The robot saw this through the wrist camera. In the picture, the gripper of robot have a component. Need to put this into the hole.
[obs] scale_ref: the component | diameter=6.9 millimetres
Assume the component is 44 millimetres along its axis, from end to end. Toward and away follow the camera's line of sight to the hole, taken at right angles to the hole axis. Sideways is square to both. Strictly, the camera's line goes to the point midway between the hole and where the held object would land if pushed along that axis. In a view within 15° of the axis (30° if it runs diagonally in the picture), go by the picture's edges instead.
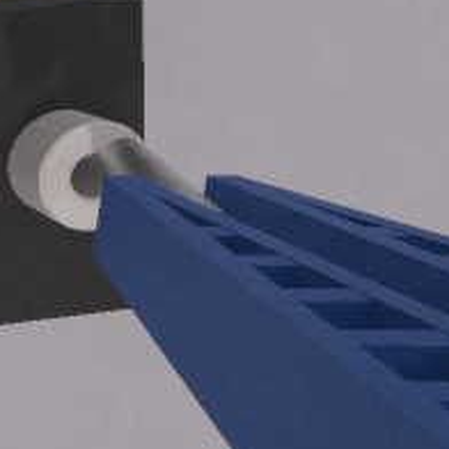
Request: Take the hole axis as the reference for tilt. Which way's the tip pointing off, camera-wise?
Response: Away from the camera.
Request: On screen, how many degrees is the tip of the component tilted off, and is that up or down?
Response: 8°, up
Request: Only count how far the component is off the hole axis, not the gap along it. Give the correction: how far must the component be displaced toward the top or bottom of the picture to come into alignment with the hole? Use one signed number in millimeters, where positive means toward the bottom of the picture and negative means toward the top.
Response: +4 mm
